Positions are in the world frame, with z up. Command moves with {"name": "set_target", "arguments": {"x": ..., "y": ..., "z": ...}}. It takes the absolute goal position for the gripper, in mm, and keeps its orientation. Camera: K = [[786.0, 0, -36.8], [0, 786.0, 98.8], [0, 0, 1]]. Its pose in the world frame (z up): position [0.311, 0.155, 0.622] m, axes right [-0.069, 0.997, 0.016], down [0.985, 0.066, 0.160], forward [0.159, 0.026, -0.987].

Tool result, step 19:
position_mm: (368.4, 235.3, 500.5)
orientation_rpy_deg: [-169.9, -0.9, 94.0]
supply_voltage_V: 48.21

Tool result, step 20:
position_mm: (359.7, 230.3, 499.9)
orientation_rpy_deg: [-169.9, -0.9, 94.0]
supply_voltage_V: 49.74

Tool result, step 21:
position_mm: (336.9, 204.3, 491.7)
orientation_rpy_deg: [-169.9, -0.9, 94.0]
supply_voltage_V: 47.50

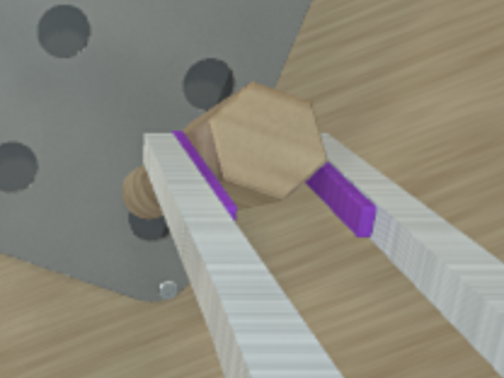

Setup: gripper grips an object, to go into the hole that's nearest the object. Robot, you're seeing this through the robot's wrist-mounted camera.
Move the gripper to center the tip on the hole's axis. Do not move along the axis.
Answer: {"name": "set_target", "arguments": {"x": 343.9, "y": 207.4, "z": 491.7}}
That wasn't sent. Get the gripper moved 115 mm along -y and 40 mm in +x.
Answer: {"name": "set_target", "arguments": {"x": 376.9, "y": 89.3, "z": 491.7}}
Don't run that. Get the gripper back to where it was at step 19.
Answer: {"name": "set_target", "arguments": {"x": 368.4, "y": 235.3, "z": 500.5}}
